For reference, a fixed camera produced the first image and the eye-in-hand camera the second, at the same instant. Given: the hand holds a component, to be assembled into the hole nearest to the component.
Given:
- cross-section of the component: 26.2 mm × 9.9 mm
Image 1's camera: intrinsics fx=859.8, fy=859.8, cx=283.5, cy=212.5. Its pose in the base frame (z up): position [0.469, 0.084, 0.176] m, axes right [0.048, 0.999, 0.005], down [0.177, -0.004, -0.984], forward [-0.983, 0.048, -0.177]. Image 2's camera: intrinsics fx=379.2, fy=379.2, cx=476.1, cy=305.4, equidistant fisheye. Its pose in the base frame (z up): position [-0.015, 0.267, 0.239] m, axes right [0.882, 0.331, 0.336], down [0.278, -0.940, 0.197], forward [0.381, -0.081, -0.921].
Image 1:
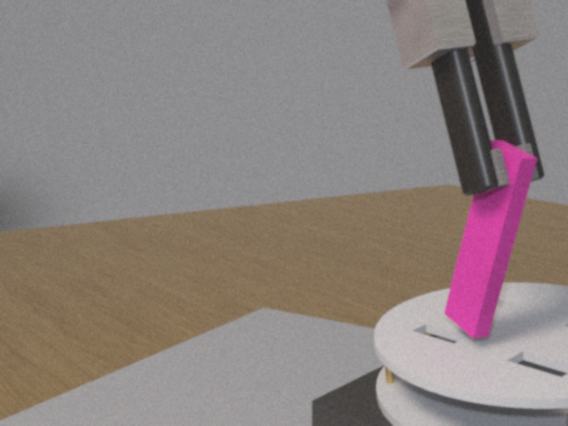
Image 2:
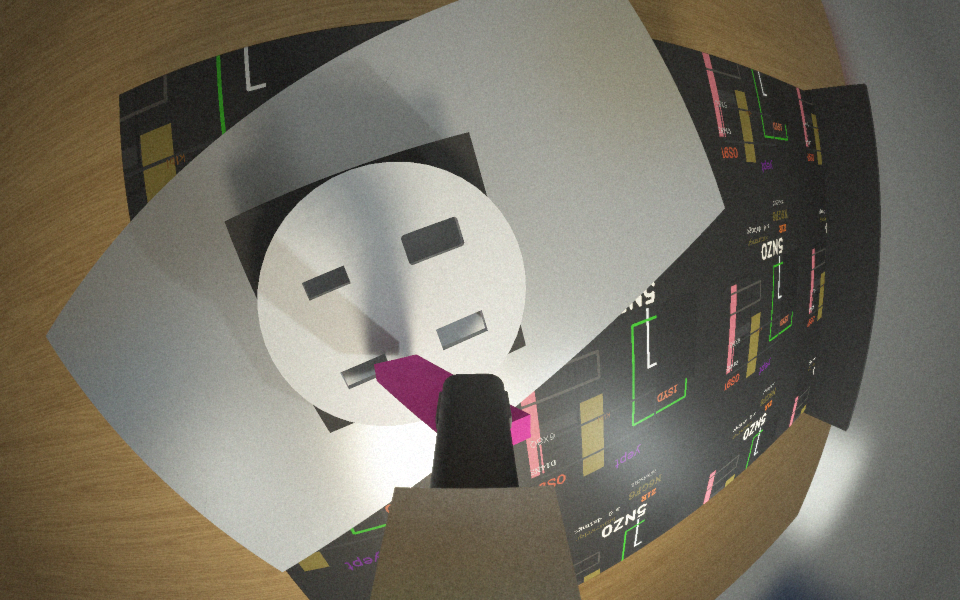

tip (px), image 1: (465,324)
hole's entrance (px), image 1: (439,333)
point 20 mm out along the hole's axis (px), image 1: (438,299)
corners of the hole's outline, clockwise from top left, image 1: (411,330), (426,324), (468,336), (454,343)
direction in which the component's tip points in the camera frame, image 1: [-0.15, 0.92, 0.37]
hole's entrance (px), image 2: (366,371)
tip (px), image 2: (396,367)
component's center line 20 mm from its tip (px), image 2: (410,377)
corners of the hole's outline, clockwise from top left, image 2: (340,372), (384,353), (392,370), (348,389)
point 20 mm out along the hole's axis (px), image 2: (370,388)
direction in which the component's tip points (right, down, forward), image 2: [-0.55, -0.12, 0.82]
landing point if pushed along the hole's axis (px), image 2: (393,360)
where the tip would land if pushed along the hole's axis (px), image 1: (466,341)
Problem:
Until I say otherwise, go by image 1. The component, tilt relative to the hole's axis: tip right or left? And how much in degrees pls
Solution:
14° left
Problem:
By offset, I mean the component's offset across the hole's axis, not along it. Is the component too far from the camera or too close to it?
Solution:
Too close to the camera, by 11.0 mm.
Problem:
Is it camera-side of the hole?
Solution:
Yes.
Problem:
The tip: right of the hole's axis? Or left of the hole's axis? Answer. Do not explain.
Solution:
right
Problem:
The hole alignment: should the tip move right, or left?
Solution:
left
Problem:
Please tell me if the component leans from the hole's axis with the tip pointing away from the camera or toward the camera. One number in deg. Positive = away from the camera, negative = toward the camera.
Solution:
5
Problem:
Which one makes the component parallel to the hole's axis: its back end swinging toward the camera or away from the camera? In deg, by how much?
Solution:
5° away
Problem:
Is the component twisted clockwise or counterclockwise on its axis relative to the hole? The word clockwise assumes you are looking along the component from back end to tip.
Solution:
clockwise
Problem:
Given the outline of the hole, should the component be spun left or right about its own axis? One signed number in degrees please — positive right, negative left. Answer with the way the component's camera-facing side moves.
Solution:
16
